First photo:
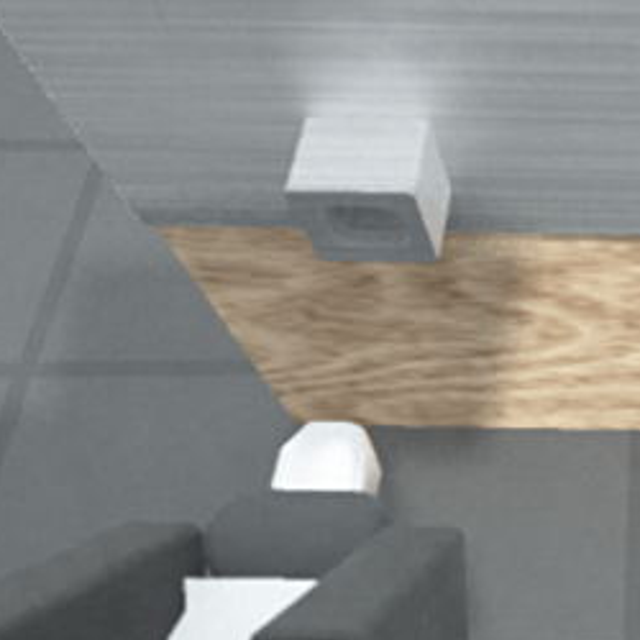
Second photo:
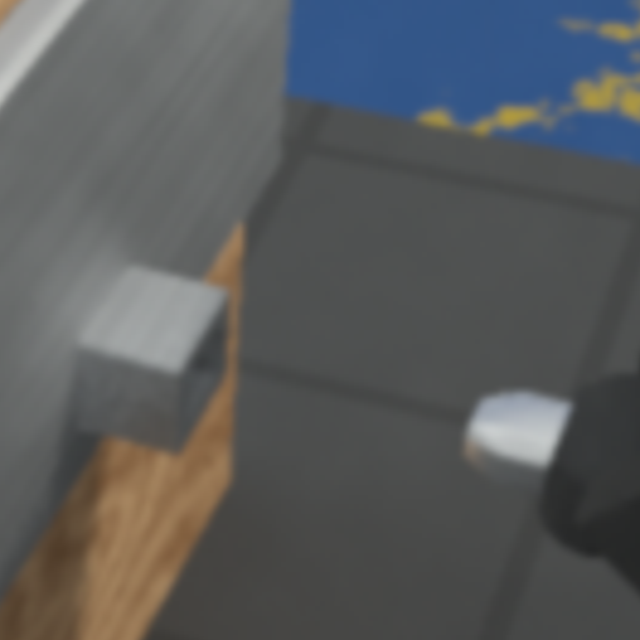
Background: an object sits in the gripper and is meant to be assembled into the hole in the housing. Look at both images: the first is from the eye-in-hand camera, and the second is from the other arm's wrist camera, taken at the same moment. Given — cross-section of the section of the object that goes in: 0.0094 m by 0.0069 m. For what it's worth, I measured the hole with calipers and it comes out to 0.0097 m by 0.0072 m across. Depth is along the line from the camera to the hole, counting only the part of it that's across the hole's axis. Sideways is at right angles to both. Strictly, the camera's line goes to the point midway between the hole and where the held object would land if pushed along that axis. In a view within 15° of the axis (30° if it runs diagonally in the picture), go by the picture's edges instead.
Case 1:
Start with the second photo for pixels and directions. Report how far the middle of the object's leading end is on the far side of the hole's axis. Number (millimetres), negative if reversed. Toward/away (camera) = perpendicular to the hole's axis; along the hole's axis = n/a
1.5
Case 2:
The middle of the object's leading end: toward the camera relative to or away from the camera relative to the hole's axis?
away
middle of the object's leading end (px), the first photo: [337, 433]
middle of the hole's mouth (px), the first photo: [364, 228]
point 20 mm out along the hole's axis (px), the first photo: [331, 371]
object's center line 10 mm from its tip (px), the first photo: [318, 520]
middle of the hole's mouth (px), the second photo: [204, 373]
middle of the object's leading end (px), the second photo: [473, 428]
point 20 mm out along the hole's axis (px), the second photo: [391, 422]
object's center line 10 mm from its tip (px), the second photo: [573, 454]
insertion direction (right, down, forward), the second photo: [-0.90, -0.27, 0.35]
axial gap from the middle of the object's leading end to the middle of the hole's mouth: 27.8 mm
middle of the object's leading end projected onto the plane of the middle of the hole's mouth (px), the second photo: [212, 359]
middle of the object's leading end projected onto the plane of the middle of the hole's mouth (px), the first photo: [383, 227]
